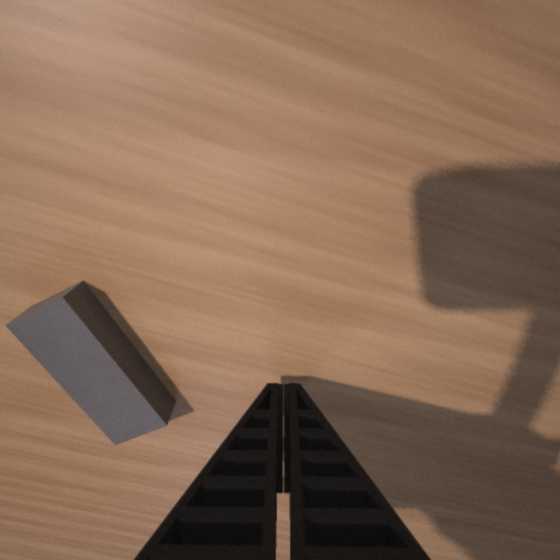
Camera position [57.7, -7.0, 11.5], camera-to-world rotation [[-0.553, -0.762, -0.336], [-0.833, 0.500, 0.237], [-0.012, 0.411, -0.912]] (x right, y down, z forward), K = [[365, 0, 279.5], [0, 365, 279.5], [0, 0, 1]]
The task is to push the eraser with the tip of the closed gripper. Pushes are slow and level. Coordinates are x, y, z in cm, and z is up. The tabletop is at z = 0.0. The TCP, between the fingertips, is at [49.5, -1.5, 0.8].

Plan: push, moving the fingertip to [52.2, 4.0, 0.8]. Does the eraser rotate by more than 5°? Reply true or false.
true

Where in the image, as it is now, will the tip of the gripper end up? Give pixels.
[127, 415]
